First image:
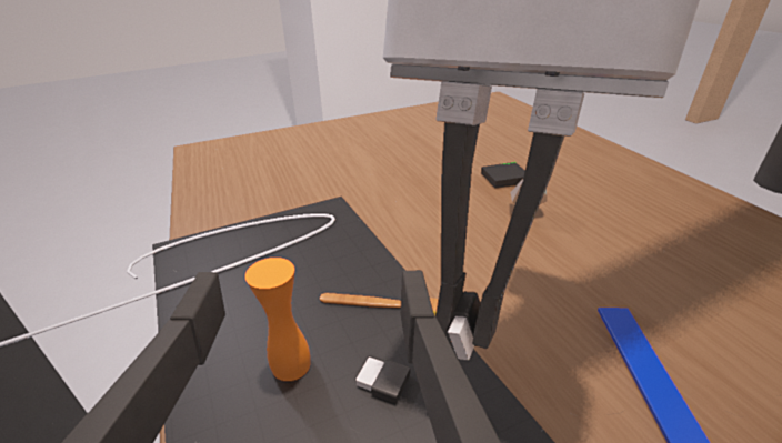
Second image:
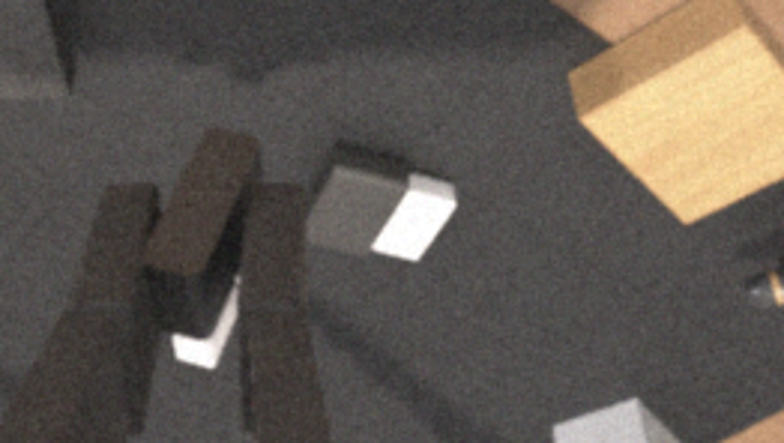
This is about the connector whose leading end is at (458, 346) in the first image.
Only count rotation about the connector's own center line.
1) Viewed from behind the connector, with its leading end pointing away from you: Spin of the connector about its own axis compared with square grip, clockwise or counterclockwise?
Clockwise
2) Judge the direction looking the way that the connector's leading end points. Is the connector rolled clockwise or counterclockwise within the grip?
Clockwise
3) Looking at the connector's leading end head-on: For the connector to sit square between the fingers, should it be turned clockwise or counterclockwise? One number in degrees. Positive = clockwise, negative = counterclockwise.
18
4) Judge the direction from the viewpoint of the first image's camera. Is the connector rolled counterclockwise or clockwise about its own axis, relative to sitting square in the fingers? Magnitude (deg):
Counterclockwise, 18 degrees
